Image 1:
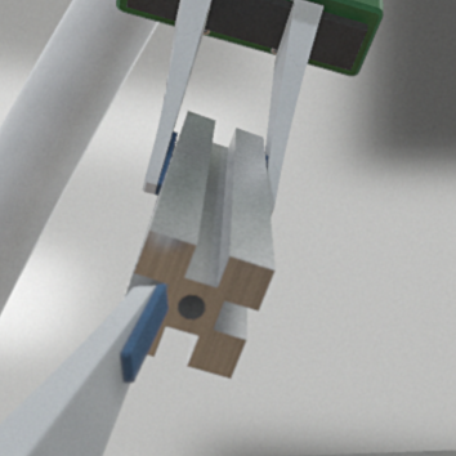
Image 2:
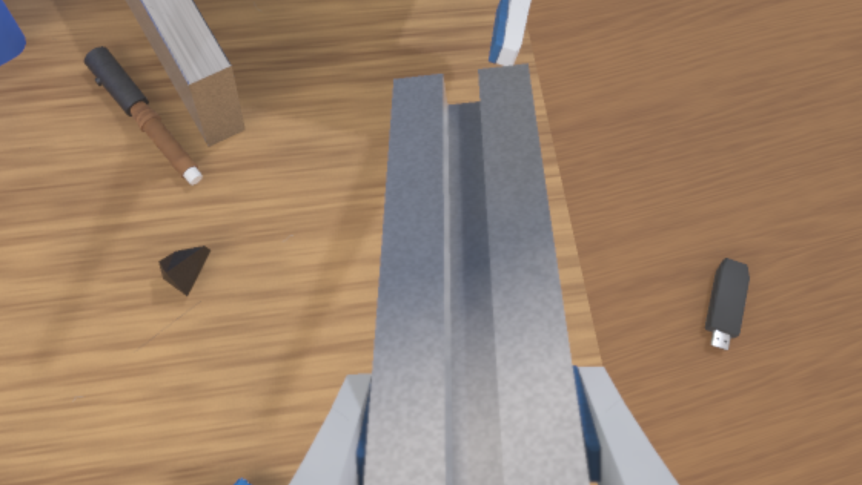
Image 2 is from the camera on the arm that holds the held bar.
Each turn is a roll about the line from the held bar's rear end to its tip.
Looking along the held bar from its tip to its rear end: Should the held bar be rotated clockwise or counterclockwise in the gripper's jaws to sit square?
Counterclockwise
